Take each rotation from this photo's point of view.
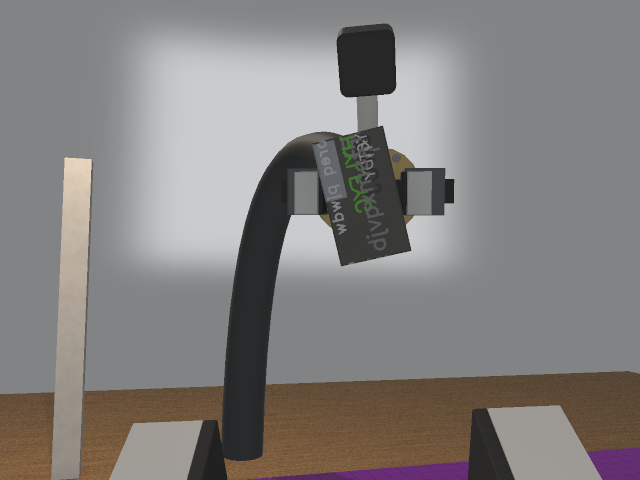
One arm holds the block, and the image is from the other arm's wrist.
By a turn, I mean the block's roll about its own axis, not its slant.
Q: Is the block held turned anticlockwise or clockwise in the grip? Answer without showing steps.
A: anticlockwise
